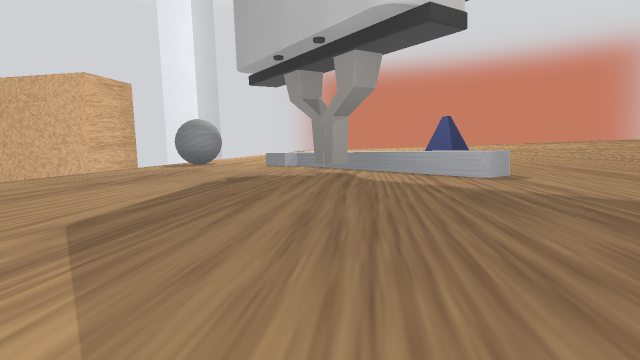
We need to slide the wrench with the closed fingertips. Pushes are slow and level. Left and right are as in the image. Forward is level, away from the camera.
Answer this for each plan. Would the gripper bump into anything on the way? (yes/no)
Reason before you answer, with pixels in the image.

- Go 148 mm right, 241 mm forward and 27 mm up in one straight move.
Path of the gripper's tip: [330, 163] to [457, 124]
Height above the table: 4 mm to 31 mm
After 18 mm, a finger hits the wrench at [363, 152].
Answer: yes
